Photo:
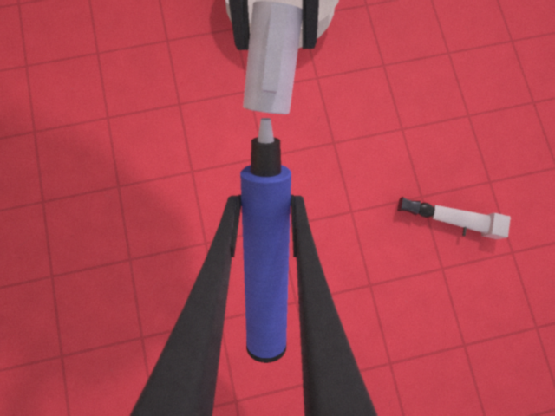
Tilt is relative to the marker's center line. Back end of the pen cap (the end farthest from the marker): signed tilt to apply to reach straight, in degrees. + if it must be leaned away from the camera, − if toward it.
-9°
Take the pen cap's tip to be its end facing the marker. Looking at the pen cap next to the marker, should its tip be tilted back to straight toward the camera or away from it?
Its tip should be tilted back away from the camera.
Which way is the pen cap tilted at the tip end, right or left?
Left
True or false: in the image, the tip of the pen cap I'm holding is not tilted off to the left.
False
